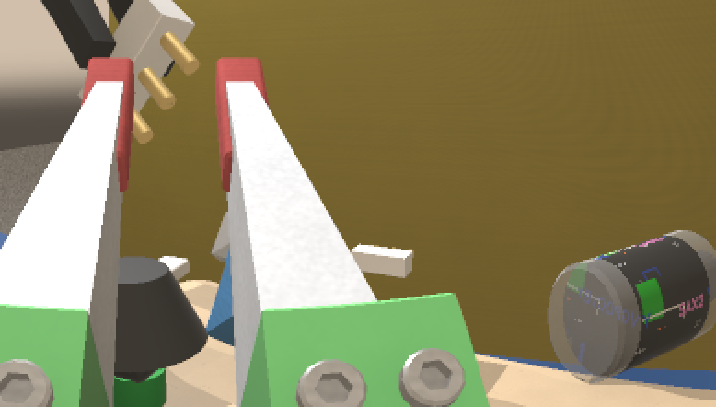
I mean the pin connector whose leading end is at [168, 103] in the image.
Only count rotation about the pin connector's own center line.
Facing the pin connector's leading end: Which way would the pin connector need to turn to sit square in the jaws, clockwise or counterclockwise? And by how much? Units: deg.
9° counterclockwise

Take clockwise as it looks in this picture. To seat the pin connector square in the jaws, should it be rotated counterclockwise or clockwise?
Counterclockwise

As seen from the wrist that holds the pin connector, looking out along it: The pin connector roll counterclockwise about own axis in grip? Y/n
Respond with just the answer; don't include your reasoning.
Yes

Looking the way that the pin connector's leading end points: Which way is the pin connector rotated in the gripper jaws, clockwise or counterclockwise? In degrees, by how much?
9° counterclockwise
